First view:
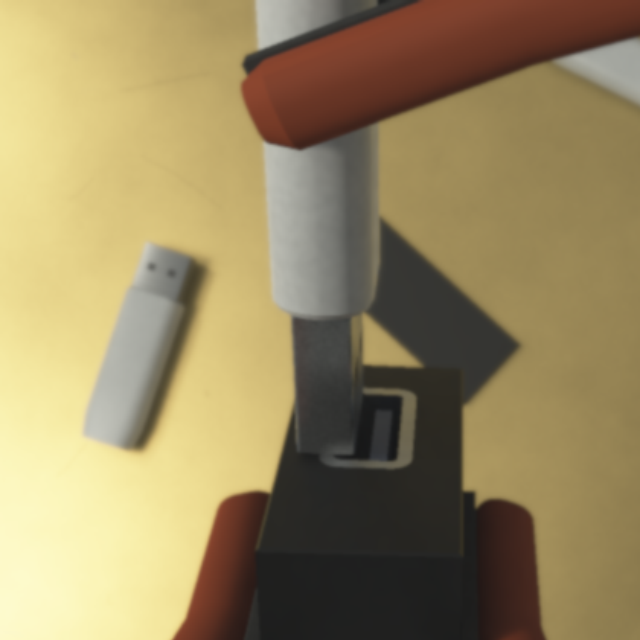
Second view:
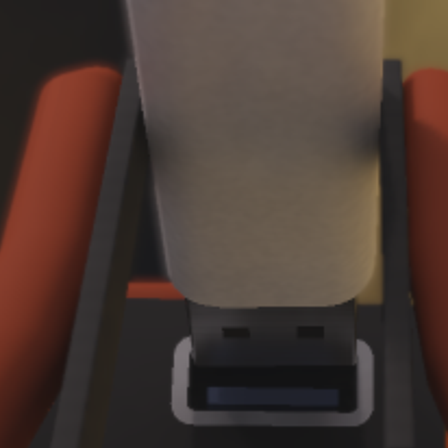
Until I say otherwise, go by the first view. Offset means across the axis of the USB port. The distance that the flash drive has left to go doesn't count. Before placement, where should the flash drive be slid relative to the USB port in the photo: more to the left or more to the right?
It should be slid more to the right.

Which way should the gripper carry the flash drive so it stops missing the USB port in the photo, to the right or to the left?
It should carry it to the right.

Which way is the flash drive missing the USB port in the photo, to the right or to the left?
It's missing it to the left.

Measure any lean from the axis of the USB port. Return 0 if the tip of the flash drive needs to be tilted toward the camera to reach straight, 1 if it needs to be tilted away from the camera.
0

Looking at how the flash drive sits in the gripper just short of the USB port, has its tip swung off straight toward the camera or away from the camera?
Its tip has swung 3° away from the camera.
